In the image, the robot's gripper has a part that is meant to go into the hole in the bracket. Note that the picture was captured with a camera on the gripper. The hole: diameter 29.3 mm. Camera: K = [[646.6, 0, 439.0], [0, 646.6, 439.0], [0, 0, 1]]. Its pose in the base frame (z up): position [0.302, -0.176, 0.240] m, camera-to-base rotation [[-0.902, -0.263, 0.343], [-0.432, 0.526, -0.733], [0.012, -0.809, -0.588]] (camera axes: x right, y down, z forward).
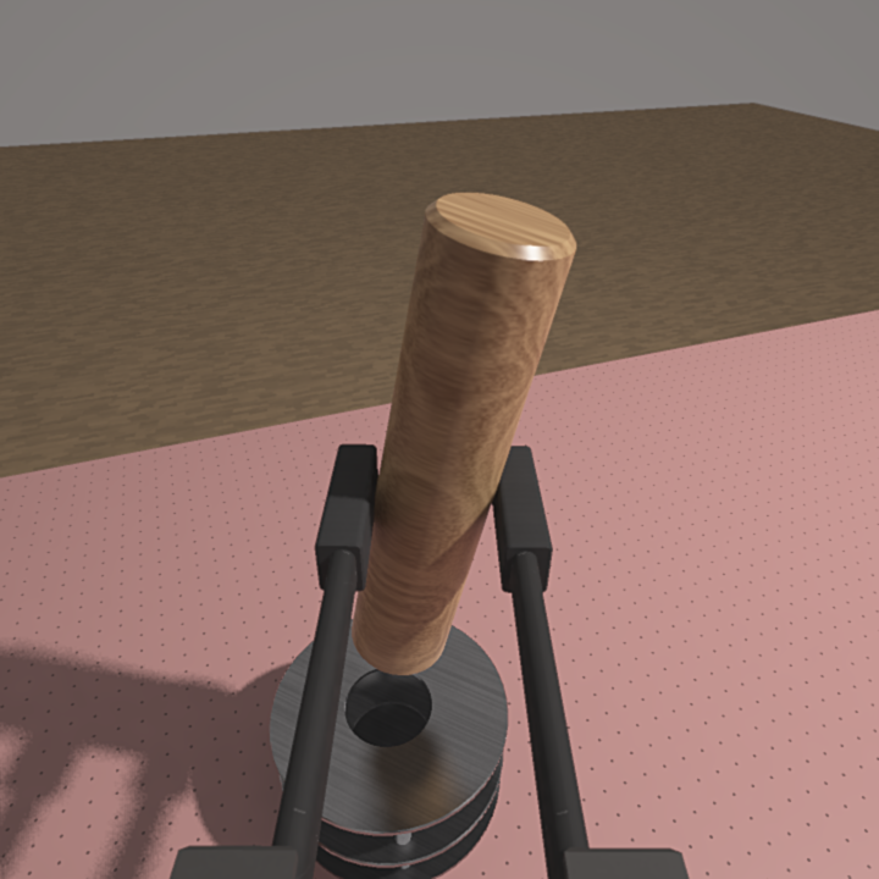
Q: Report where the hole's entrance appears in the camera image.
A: (388, 704)

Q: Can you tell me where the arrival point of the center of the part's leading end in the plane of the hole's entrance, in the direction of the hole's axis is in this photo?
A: (400, 700)

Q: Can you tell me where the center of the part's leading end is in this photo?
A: (398, 635)

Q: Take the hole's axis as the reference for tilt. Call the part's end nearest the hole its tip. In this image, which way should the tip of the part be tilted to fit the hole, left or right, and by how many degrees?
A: Right, 10 degrees

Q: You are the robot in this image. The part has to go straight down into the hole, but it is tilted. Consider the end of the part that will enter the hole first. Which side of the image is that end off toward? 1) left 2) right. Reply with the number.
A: 1

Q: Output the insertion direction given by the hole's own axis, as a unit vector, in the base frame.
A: [0.00, 0.00, -1.00]

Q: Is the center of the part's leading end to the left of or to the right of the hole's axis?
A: Right

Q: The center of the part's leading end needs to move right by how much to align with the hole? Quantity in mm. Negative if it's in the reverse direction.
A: -4.1

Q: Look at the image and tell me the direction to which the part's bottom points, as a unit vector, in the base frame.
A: [0.17, 0.05, -0.98]

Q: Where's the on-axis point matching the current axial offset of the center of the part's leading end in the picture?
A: (384, 639)

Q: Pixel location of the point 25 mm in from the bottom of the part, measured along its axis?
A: (411, 582)

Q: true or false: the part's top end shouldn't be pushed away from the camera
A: false

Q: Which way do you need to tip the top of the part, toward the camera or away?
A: away

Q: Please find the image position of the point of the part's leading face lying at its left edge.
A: (356, 634)

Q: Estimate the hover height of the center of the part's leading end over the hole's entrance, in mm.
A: 34.8

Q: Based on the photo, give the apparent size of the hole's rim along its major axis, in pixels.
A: 88

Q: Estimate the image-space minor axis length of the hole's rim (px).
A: 79

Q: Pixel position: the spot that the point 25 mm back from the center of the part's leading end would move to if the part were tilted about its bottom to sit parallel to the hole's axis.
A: (395, 579)

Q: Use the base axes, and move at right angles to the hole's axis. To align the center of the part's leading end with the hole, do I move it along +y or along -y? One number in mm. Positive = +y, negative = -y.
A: +3.0

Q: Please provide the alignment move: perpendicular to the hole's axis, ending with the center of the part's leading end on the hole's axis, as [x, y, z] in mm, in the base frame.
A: [3.0, 3.0, 0.0]

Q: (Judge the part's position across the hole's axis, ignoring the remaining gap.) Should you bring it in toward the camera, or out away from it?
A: In toward the camera

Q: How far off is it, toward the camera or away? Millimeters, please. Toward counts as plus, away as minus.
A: -1.0 mm

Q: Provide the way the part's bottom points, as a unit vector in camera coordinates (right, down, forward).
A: [-0.19, 0.78, 0.60]

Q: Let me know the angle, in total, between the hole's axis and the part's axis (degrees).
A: 10
